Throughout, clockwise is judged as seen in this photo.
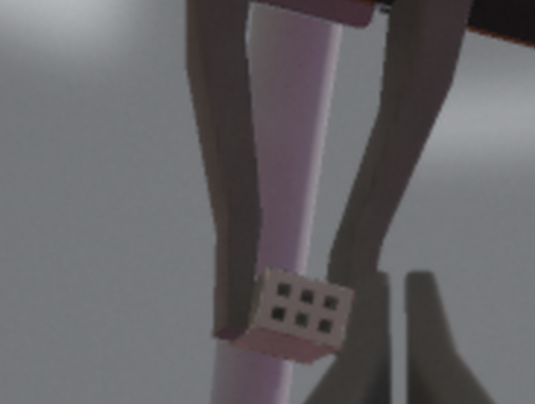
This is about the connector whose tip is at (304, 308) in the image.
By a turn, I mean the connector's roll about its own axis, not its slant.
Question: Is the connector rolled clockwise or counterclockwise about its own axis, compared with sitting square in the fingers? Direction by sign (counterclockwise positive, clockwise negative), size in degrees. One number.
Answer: -7
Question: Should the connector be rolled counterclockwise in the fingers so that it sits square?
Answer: Yes
